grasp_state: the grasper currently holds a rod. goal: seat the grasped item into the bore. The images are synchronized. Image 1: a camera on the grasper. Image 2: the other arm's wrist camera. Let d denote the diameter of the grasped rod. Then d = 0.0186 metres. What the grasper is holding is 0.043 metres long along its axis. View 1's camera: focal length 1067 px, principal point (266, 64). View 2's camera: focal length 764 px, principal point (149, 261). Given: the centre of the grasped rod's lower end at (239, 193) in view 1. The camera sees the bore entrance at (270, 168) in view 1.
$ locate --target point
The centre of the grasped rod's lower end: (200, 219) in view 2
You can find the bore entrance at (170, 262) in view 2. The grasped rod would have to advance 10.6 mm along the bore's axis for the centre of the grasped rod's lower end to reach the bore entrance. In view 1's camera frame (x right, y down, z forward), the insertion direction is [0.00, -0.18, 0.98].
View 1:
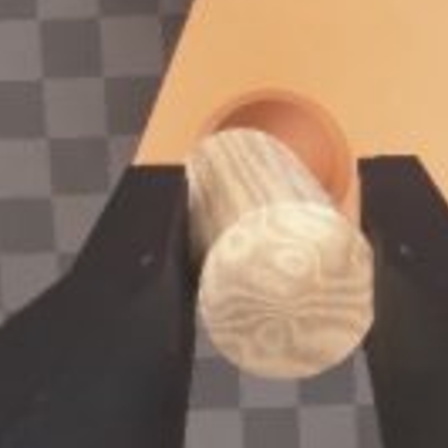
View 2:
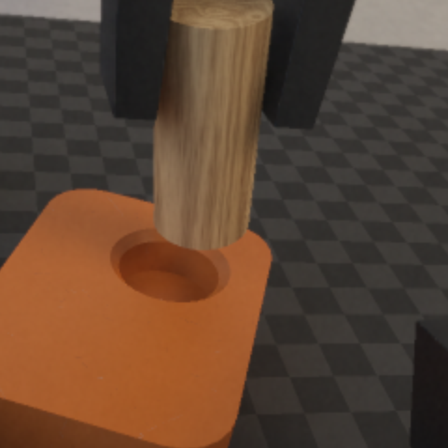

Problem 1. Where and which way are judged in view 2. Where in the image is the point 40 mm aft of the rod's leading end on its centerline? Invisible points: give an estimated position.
(213, 23)
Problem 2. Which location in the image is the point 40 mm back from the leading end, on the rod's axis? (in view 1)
(285, 281)
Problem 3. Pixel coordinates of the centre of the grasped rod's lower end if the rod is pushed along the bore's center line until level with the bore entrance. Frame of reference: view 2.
(191, 262)
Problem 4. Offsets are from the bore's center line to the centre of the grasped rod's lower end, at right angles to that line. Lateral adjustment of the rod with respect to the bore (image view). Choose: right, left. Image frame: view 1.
Right
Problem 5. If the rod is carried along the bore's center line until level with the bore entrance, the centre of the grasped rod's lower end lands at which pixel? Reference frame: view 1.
(241, 172)
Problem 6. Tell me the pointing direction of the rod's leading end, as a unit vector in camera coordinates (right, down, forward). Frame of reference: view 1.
[-0.14, -0.11, 0.98]
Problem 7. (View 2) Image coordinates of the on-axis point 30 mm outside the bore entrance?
(196, 129)
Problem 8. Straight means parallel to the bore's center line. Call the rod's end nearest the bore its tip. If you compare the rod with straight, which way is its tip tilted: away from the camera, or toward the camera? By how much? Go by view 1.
Away from the camera, 4 degrees
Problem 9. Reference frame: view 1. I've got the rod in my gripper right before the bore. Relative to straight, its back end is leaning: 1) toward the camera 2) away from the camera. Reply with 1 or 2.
1
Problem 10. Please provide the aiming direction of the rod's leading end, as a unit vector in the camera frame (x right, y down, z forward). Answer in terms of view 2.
[-0.01, 0.75, 0.66]
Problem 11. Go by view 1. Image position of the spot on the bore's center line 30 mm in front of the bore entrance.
(272, 236)
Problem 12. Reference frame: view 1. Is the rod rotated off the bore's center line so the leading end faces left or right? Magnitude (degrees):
Left, 8°
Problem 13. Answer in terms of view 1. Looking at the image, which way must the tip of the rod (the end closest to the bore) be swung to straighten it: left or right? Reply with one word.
right
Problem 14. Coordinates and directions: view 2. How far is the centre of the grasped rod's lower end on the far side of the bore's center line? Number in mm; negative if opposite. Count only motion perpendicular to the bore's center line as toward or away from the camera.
+1.7
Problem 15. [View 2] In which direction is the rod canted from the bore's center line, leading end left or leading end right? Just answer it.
Right
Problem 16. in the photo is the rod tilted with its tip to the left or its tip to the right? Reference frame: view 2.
right
